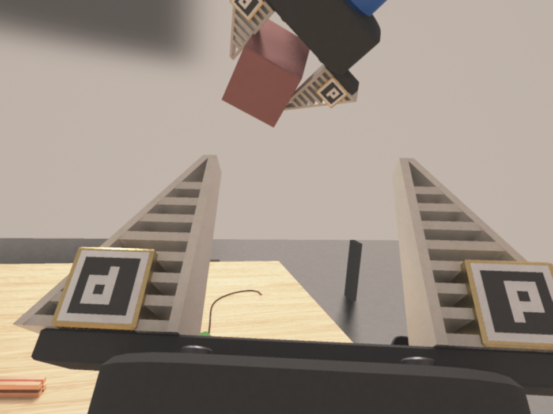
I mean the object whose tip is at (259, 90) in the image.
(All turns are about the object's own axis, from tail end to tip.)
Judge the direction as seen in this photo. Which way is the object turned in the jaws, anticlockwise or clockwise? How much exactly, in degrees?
Anticlockwise, 16 deg
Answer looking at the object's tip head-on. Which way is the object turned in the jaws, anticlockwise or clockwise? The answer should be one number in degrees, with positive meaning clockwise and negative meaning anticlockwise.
-16
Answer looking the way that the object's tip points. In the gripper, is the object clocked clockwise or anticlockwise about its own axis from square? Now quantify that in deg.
Clockwise, 16 deg
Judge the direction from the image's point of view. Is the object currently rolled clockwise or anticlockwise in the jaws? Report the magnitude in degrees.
Anticlockwise, 16 deg
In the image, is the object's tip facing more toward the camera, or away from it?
Toward
